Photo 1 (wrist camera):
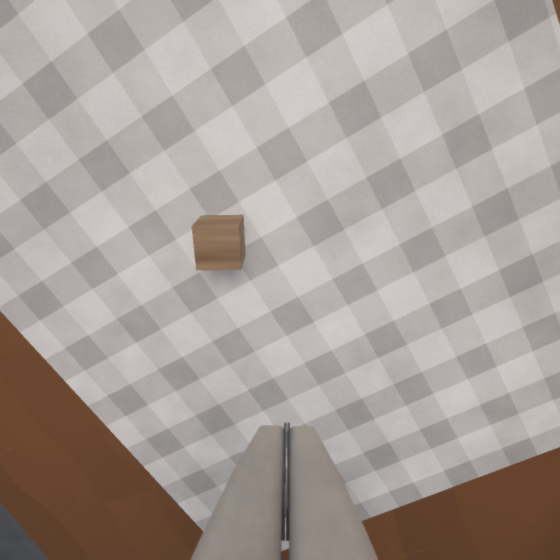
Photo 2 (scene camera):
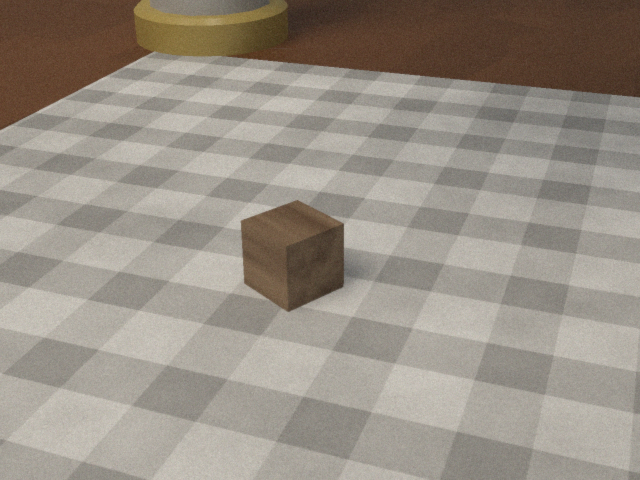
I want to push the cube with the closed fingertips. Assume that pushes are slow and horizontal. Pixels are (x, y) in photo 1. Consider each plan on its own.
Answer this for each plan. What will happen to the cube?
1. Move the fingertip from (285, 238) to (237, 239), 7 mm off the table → It slides along with almost no turn.
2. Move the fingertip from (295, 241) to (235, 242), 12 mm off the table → It slides along with almost no turn.
